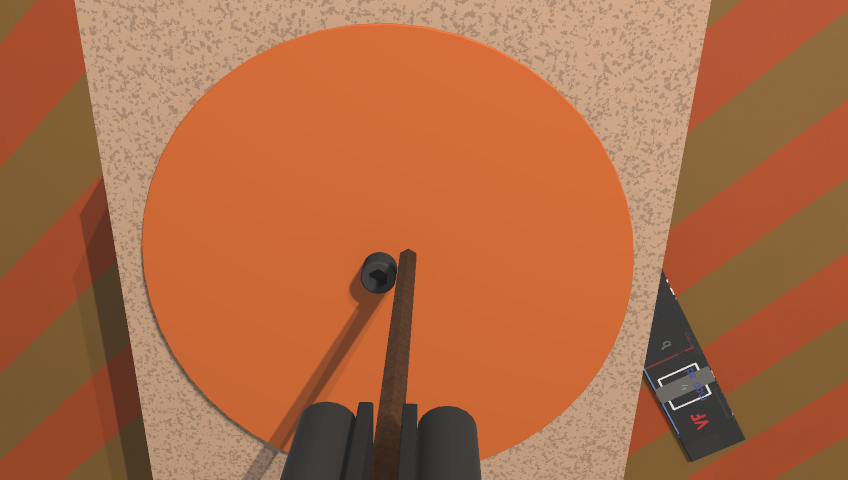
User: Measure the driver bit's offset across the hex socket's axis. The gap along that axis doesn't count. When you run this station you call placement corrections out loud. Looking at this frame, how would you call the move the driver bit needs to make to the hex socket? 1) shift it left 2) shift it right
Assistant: 1

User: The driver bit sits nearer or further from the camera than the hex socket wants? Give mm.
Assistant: Nearer, 7.9 mm.

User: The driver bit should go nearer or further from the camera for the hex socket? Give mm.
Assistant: Further, 7.9 mm.
